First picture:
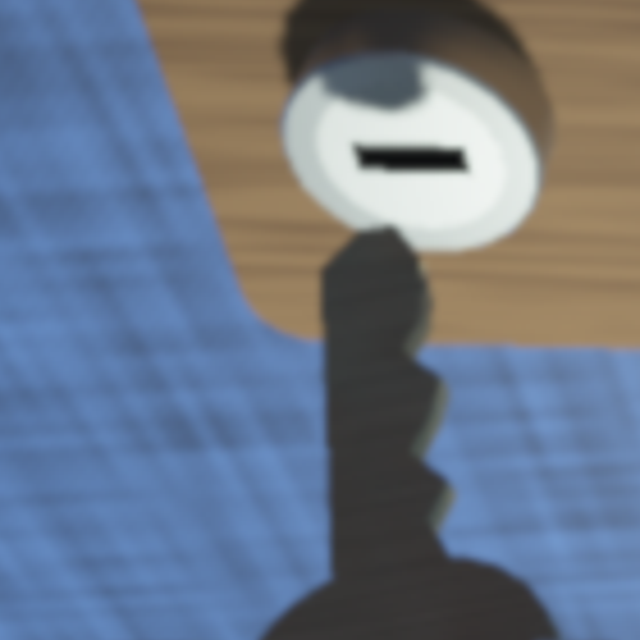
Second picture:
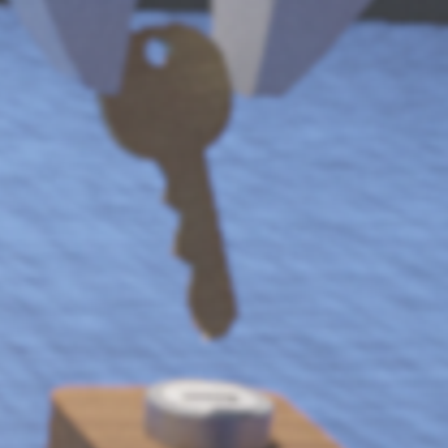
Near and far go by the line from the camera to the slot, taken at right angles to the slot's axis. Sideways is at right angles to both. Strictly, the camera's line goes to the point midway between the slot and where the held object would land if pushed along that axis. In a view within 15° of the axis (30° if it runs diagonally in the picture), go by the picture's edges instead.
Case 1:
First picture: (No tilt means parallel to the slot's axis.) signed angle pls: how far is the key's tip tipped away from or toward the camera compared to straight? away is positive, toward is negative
-7.1°

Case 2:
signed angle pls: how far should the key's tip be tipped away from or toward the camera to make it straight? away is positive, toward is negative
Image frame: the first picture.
+7.1°

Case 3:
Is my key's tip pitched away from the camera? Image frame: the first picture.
No.

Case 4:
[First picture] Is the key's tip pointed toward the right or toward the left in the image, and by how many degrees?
Toward the left, 18.9°
